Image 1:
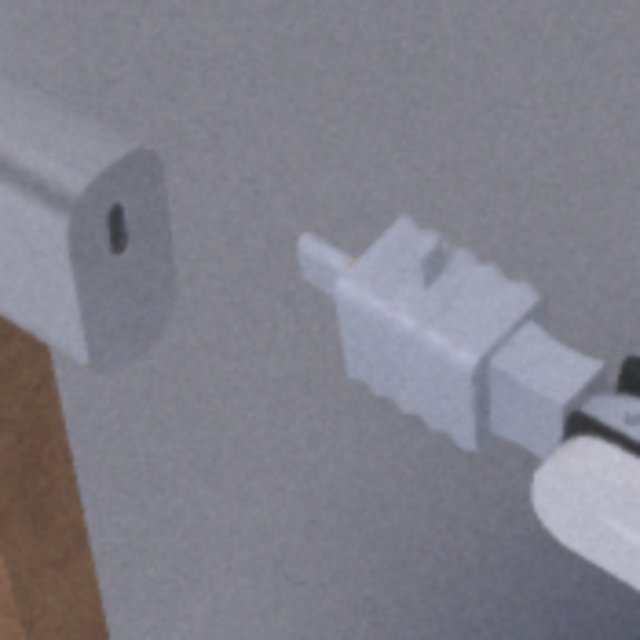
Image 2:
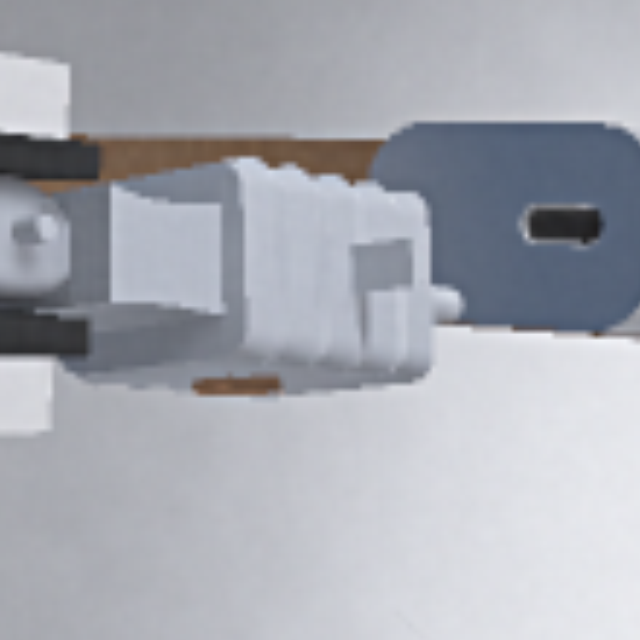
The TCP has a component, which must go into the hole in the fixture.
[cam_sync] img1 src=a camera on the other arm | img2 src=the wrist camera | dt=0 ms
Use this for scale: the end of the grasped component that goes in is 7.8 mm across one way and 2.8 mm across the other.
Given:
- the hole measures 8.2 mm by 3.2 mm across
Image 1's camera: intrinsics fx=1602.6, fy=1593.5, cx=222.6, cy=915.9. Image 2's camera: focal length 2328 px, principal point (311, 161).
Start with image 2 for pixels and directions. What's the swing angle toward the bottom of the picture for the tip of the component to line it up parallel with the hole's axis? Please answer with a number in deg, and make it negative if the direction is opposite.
-3
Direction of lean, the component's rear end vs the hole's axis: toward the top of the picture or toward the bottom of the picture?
up
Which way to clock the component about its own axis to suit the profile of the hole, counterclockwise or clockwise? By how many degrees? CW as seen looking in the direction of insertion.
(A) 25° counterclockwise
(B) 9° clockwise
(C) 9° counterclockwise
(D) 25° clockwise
B
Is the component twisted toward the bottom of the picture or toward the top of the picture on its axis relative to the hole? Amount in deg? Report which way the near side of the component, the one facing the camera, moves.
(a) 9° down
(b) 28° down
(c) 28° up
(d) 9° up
d
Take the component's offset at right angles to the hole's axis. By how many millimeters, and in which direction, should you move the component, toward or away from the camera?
3.7 mm away from the camera
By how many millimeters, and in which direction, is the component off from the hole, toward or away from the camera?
3.7 mm toward the camera
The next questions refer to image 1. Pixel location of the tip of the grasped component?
(306, 256)
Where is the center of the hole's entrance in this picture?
(119, 231)
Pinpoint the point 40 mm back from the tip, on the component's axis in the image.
(546, 399)
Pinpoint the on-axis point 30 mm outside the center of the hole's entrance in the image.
(285, 324)
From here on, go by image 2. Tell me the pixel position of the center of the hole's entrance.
(561, 224)
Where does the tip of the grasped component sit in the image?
(423, 309)
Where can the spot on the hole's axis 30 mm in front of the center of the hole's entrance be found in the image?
(370, 203)
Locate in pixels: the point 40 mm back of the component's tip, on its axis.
(92, 262)
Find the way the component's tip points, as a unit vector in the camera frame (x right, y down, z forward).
[0.60, 0.13, 0.79]
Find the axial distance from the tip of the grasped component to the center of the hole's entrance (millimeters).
26.7 mm
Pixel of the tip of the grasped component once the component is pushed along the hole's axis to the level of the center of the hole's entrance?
(590, 318)
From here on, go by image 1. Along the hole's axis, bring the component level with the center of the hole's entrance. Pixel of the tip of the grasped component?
(157, 176)
